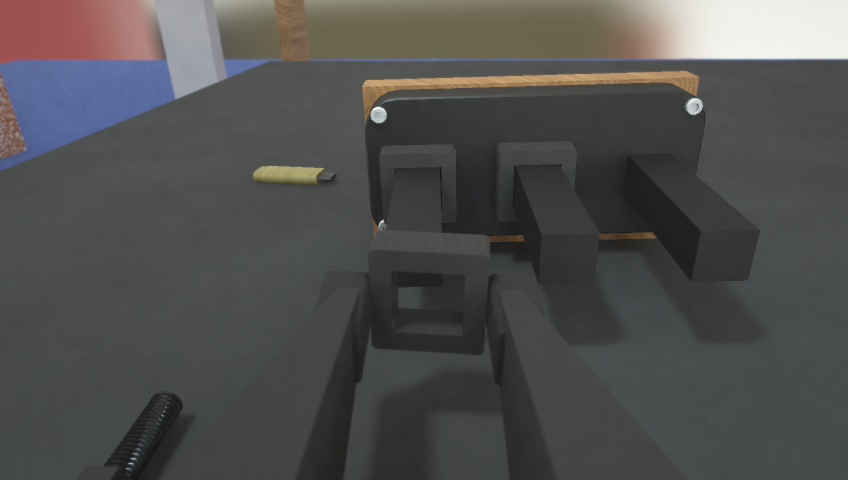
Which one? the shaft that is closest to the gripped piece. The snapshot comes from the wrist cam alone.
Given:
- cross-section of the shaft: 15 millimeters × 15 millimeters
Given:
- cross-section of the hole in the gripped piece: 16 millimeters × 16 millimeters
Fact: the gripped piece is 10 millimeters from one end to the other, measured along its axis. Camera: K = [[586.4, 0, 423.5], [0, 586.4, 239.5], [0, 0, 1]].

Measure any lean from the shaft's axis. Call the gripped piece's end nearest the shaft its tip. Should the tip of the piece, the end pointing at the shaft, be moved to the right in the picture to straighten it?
No

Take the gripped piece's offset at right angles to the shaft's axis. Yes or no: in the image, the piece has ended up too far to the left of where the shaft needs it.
No

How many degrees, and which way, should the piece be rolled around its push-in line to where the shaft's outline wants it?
2° counterclockwise.

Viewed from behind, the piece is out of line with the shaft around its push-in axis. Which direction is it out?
Clockwise

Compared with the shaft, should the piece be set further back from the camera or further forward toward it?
Further back
